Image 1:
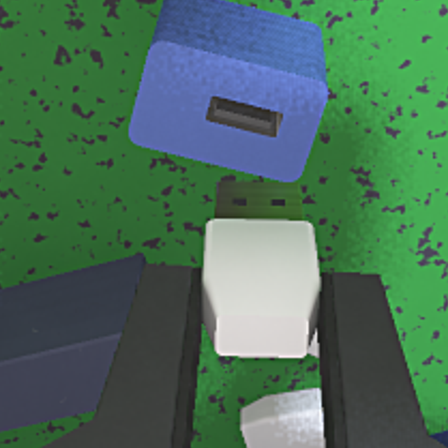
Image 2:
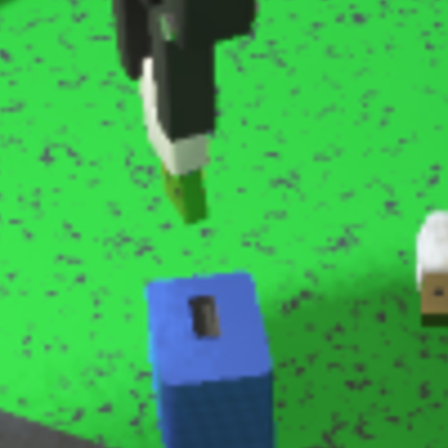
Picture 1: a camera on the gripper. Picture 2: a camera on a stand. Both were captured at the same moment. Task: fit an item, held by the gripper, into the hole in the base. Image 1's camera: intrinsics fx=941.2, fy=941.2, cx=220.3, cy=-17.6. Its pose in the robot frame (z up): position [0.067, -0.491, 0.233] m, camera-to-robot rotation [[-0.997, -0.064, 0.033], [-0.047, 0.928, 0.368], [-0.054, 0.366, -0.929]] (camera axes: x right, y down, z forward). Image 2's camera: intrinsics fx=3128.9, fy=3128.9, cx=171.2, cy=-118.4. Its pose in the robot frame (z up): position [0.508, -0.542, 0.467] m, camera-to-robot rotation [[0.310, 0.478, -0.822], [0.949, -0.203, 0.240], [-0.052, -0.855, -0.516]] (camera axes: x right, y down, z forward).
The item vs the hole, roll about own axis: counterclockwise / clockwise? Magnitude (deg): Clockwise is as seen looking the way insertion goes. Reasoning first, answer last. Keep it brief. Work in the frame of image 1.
Across its tip, its midline runs from (216, 193) to (299, 195)
Matched to the hole, that would run from (217, 185) to (298, 204)
So it's rolled about 14° counterclockwise
Answer: 14 deg counterclockwise

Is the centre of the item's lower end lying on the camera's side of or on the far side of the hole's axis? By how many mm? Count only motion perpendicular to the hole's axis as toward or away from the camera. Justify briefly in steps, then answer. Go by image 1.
Image 1: tip at (257, 194), hole at (244, 116)
Image 2: tip at (186, 205), hole at (204, 317)
Let g be the gap along the axis, d the offset away from image 1's camera, and s the offset to the right in image 1
s ≈ 2.7 mm
In image 1 it looks 10.9 mm out along the axis: 0.49 g + 0.87 d - 0.01 s = 10.9
In image 2 it looks 20.4 mm out along the axis: 0.78 g + 0.19 d + 0.6 s = 20.4
Solving: g = 24.4 mm, d = -1.2 mm
Answer: 1.2 mm to the camera's side

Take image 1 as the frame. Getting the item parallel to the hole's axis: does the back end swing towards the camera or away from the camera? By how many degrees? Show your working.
If it were straight, the item would be seen about 34° from end-on
It's seen about 31° from end-on
Its back end leans 34 - 31 = 3° towards the camera, so its tip points away from the camera
Answer: 3 deg away

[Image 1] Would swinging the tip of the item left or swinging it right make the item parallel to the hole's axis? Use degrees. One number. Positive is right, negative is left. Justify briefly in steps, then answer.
Tip at (257, 194)
30 mm back along its center line: (261, 334)
If it were straight, that would be at (253, 346)
The difference has a component of 8.0 px right
At about 8.82 px/mm, that's 8.0 / 8.82 = 0.9 mm
Its back end leans asin(0.9 / 30) = 2° that way, so its tip points left
Answer: 2
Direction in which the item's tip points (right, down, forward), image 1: [0.02, -0.31, 0.95]
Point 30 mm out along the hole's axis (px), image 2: (197, 188)
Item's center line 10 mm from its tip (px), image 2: (180, 161)
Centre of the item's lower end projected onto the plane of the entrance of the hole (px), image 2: (193, 310)
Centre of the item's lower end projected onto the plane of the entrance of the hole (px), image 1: (260, 110)

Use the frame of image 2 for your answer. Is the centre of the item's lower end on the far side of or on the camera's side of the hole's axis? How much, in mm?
2.1 mm to the far side

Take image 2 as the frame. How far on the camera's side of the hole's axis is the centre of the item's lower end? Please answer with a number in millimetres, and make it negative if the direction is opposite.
-2.1
